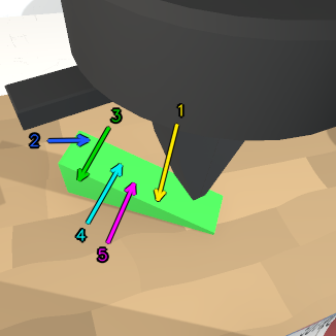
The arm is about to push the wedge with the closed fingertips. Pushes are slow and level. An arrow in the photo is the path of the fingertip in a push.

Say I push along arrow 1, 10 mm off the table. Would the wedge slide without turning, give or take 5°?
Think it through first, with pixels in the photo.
The push goes from [176, 125] to [158, 199].
In the photo, it goes mostly down.
The center of mass is at [125, 180].
The push's line passes right of the center of mass.
Pushing down, right of the center of mass, turns it clockwise.
Answer: No.
